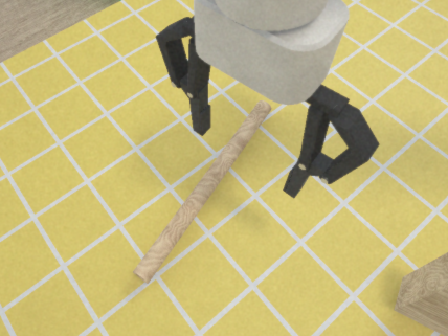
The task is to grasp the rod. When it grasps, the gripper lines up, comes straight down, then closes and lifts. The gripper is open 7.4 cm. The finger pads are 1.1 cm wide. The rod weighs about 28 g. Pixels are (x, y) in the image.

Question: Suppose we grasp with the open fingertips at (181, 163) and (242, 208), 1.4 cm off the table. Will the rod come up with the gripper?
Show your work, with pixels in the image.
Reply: Way in: clear.
The fingers overlap it by 0.2 cm from their tips.
They meet a corner or a slope.
That's too steep for friction to hold.
Answer: No.
